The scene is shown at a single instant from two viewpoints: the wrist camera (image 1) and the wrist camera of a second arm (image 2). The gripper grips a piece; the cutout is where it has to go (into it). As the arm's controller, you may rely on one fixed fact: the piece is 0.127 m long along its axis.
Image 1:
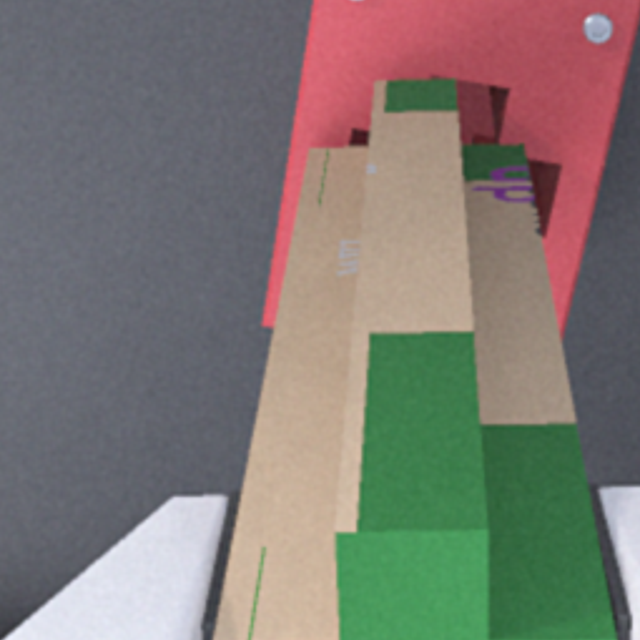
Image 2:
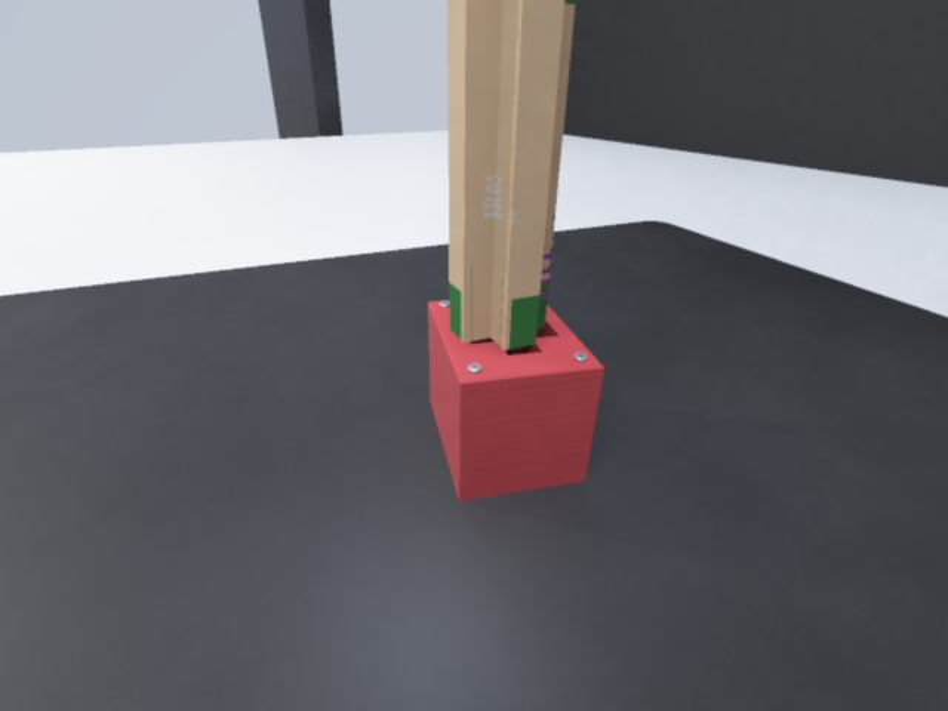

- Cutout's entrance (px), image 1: [450, 183]
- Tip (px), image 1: [417, 183]
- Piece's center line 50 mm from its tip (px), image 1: [416, 317]
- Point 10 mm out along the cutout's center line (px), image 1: [451, 207]
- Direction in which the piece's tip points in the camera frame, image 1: [0.02, -0.42, 0.91]
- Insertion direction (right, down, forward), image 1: [0.02, -0.43, 0.90]
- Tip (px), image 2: [497, 327]
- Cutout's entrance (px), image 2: [510, 332]
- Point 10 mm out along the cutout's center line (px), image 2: [512, 305]
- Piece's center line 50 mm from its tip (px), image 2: [504, 171]
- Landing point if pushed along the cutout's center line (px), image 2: [497, 333]
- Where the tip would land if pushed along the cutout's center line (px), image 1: [417, 178]
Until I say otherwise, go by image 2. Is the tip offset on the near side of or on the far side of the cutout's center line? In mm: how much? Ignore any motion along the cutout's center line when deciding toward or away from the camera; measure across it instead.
Near side, 1.6 mm
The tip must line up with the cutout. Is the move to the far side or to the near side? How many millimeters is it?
Far side, 1.6 mm
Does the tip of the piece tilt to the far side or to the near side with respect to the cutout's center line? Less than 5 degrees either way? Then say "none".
none
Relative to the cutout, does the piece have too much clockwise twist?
No.
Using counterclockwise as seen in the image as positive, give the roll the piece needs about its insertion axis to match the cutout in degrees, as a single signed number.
-12
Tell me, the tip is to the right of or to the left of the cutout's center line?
Left
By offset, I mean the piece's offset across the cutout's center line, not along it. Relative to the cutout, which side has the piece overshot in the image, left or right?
Left
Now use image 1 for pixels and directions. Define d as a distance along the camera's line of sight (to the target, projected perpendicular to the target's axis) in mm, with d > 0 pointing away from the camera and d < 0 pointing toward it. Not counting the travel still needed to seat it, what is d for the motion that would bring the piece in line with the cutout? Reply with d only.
0.8
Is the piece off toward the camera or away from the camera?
toward the camera
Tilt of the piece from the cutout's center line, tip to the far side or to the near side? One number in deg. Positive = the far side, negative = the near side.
1
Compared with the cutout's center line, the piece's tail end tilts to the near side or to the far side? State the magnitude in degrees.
Near side, 1 degree
